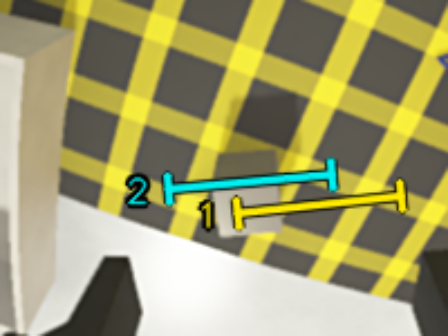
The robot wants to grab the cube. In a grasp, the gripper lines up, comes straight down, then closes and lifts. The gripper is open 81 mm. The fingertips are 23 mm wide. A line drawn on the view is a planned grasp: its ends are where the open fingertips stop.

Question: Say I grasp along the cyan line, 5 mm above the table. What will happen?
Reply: It's held firmly, and lifts cleanly.
